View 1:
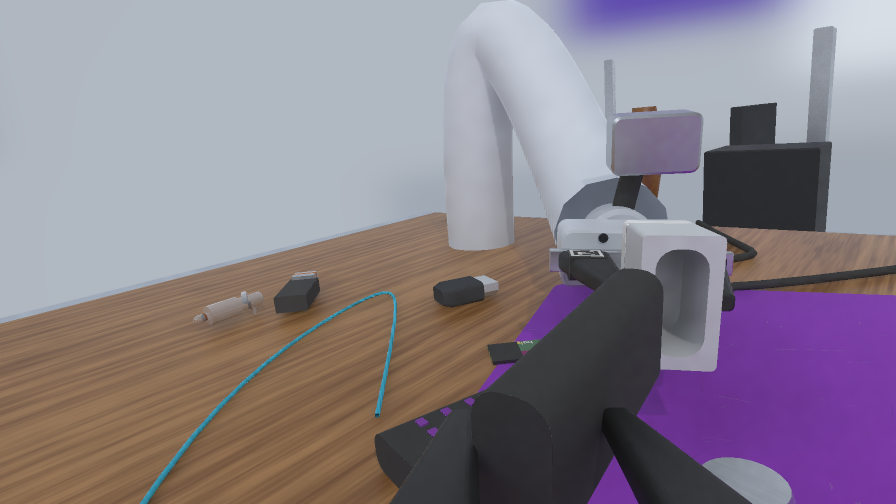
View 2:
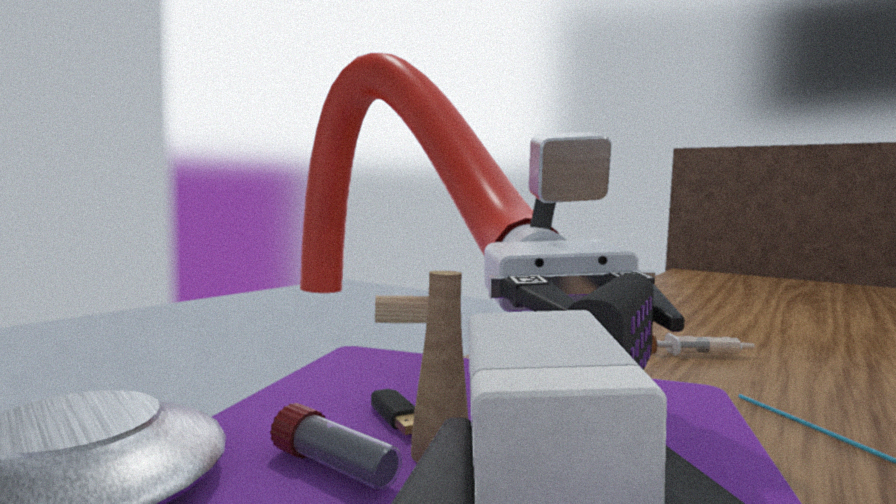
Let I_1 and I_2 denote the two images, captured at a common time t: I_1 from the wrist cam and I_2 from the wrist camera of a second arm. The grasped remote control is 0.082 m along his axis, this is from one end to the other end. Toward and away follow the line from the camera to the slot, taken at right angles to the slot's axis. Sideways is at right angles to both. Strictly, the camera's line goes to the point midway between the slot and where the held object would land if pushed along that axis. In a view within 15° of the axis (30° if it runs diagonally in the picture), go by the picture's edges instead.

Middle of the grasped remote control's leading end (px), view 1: (633, 327)
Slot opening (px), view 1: (680, 304)
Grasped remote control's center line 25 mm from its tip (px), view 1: (608, 361)
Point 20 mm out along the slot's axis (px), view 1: (696, 321)
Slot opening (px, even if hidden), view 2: (531, 416)
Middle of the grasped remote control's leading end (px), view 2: (592, 366)
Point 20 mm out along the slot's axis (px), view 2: (521, 382)
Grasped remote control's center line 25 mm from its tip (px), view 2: (607, 347)
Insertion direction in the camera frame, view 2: [-0.02, 0.15, -0.99]
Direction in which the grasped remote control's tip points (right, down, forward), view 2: [-0.45, 0.05, -0.89]
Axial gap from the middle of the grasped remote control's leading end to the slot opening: 30 mm
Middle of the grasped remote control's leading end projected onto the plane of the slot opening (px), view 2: (623, 412)
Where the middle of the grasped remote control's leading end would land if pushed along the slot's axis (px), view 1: (618, 301)
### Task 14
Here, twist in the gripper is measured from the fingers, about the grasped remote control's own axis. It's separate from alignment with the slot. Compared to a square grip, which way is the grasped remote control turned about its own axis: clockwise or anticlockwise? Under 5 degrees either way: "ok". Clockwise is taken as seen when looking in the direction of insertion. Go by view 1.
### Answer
ok
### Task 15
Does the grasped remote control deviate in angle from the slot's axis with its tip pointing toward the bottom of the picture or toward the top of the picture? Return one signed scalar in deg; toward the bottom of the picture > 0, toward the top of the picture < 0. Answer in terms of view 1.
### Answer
-6
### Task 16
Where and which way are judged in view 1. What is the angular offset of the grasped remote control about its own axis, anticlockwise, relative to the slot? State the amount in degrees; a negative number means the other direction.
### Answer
1
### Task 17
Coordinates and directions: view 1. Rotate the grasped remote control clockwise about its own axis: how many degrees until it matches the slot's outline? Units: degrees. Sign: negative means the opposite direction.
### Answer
1
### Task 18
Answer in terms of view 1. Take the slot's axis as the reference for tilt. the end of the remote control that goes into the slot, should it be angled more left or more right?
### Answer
left
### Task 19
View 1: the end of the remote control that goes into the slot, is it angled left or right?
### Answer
right
